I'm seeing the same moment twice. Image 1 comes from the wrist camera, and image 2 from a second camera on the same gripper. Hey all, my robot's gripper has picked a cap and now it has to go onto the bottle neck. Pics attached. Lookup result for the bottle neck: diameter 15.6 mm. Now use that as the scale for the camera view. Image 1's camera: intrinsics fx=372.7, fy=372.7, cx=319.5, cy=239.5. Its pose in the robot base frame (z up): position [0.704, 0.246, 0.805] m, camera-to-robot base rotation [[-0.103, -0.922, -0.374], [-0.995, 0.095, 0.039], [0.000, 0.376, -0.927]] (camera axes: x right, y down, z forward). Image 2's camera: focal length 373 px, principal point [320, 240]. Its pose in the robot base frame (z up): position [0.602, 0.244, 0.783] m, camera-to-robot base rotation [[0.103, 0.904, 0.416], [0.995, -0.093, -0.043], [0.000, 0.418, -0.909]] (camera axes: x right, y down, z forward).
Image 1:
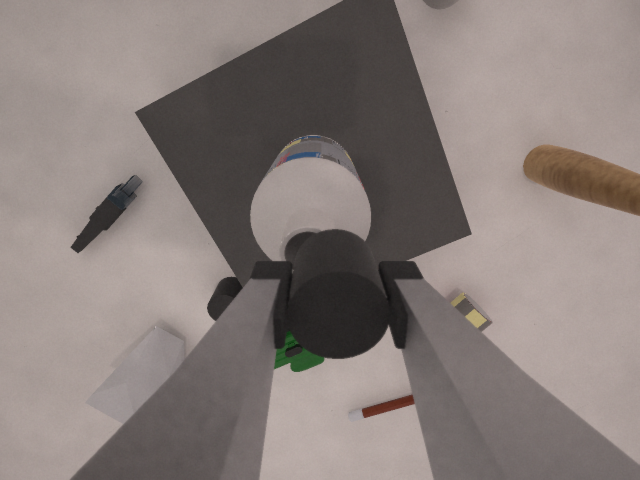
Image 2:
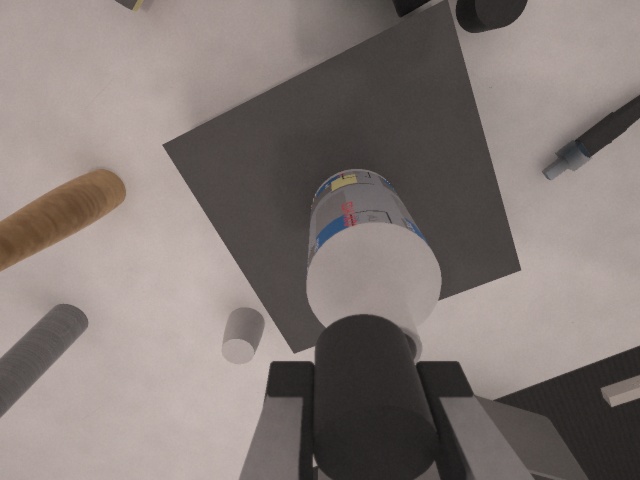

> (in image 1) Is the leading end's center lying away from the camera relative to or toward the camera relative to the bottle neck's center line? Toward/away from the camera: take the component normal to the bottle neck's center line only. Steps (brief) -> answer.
Image 1: leading end at [334, 266], bottle neck at [308, 253]
Image 2: leading end at [361, 351], bottle neck at [389, 352]
Let g be the gap along the axis, d the offset away from image 1's camera, and s the offset to the right in image 1
s ≈ 6.9 mm
In image 1 it looks 2.7 mm out along the axis: 0.41 g + 0.91 d - 0.08 s = 2.7
In image 2 it looks -1.4 mm out along the axis: 0.68 g - 0.71 d - 0.19 s = -1.4
Solving: g = 2.4 mm, d = 2.5 mm
Answer: Away
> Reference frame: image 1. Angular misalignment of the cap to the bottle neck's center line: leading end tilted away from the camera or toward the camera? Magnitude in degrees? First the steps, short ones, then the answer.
Leading end at [334, 266]
20 mm back along its center line: [337, 307]
If it were straight, that would be at [337, 307]
The difference has a component of 0.0 px toward the camera
At about 4.0 px/mm, that's 0.0 / 4.0 = 0.0 mm
Its back end leans asin(0.0 / 20) = 0° that way
Answer: 0°
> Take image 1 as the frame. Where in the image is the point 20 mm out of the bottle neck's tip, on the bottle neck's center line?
[305, 291]
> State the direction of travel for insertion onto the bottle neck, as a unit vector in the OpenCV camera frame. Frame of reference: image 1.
[0.00, -0.38, 0.93]
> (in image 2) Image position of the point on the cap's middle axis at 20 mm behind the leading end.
[372, 429]
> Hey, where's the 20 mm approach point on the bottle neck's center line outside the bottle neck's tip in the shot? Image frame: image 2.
[407, 426]
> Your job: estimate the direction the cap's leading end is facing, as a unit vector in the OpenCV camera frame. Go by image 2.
[0.00, -0.42, 0.91]
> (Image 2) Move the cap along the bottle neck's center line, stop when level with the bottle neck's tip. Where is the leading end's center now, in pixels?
[360, 344]
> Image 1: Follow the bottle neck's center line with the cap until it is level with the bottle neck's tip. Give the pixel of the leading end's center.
[334, 262]
